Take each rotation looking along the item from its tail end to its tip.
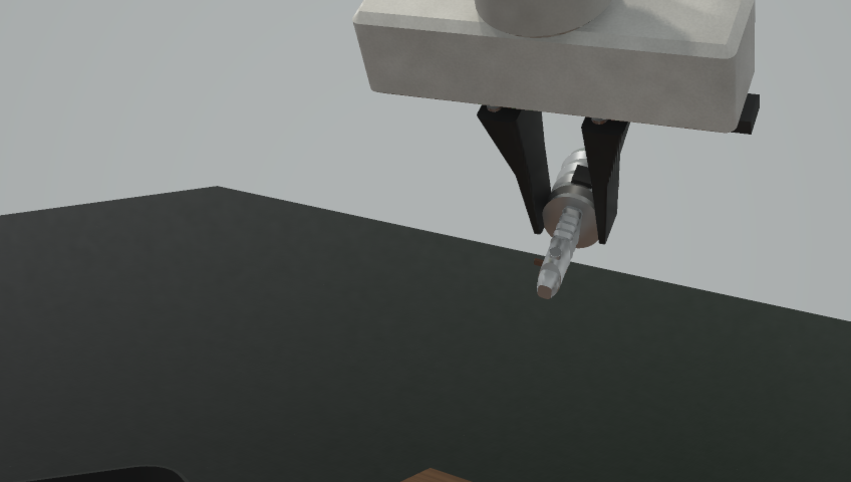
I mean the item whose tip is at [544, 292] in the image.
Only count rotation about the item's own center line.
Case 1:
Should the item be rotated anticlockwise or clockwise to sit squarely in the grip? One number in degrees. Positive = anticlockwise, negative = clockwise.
-11
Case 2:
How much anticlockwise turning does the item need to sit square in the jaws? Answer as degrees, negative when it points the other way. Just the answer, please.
-11
